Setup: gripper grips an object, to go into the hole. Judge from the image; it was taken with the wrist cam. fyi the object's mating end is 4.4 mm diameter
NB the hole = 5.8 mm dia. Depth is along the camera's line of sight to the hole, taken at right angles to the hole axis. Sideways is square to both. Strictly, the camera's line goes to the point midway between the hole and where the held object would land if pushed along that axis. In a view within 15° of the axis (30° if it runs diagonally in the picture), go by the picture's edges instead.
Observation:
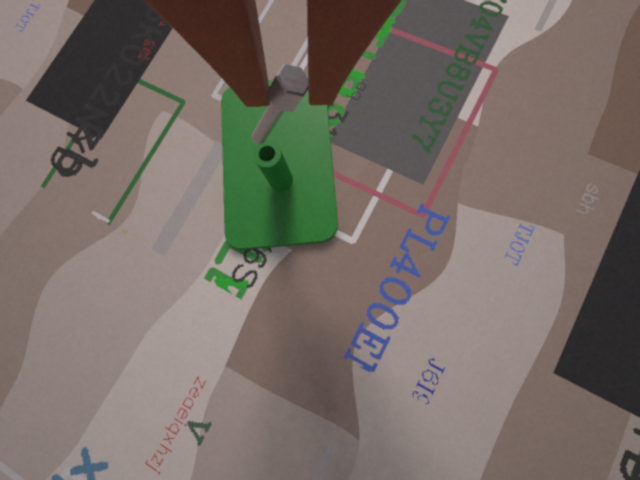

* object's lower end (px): (258, 137)
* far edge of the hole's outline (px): (263, 146)

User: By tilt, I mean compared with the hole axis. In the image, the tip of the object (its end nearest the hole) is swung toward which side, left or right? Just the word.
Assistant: left

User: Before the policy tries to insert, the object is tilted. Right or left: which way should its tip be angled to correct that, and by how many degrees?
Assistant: Right, 28 degrees
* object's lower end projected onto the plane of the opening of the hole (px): (266, 153)
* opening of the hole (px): (266, 153)
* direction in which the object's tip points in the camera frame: [-0.42, 0.23, 0.88]
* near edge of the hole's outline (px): (270, 160)

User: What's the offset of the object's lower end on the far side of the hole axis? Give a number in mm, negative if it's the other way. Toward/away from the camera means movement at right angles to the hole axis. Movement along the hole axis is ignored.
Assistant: 0.1
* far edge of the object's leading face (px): (255, 131)

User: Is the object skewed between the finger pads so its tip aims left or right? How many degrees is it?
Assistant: left, 24 degrees
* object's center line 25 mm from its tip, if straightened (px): (233, 90)
